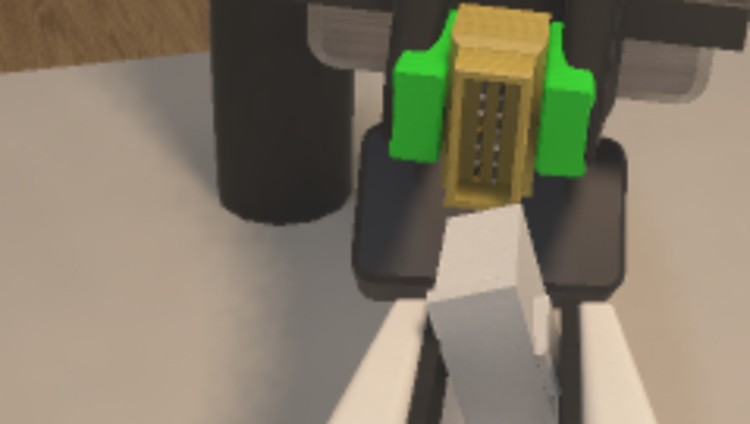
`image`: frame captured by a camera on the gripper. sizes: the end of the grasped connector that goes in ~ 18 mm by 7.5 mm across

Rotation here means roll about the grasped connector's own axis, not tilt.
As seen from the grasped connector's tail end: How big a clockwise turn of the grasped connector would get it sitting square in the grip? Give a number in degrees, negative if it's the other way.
+14
